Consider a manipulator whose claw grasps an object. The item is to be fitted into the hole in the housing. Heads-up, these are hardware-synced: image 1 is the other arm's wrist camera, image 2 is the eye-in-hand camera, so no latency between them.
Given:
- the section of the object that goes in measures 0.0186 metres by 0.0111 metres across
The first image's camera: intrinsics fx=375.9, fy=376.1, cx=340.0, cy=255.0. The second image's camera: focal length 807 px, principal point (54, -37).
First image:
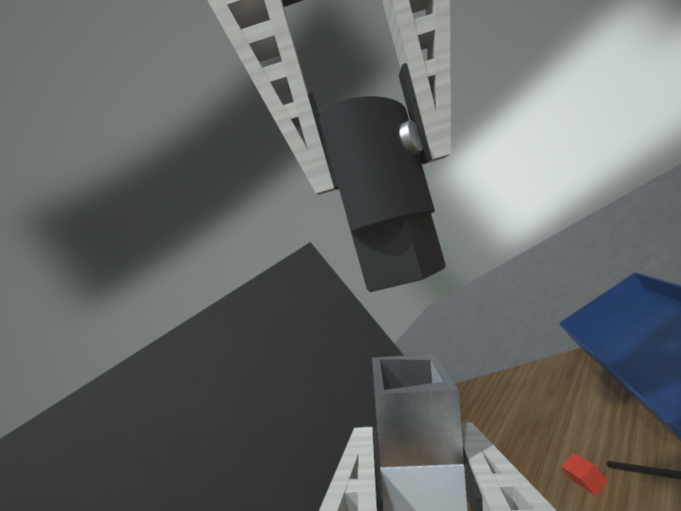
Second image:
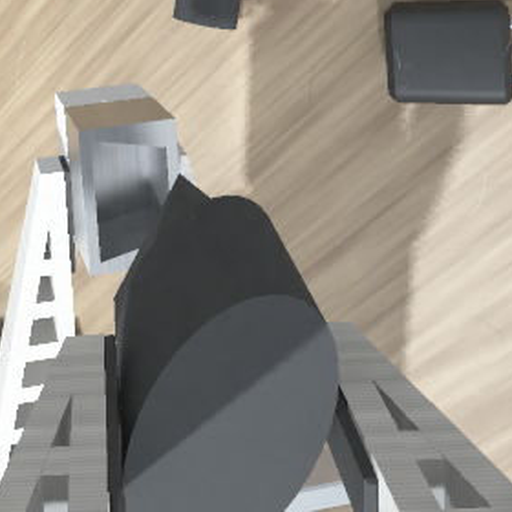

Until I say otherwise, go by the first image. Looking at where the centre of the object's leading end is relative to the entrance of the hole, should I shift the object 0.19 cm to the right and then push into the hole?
No. That move goes the wrong way. Swing the object's tail end 11.4° to the right, pivoting on its tip. Twist it 31.1° anticlockwise, as seen from its tail end. Move the object 0.19 cm to the left. Then guide it straight in.
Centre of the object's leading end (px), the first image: (411, 278)
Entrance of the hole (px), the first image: (408, 371)
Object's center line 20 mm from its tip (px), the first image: (385, 187)
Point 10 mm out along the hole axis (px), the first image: (405, 324)
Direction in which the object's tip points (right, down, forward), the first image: [0.27, 0.96, -0.02]
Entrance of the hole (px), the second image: (132, 197)
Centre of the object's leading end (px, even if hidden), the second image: (184, 252)
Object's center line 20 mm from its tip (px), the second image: (205, 335)
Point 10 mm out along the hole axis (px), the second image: (150, 223)
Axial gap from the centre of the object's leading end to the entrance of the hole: 1.96 cm
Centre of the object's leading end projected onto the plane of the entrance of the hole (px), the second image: (145, 196)
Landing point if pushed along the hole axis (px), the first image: (418, 371)
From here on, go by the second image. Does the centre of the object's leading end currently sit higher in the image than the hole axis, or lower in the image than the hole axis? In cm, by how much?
0.00 cm
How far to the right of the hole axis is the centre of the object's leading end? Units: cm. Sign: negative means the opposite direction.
0.19
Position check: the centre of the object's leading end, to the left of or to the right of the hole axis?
Right
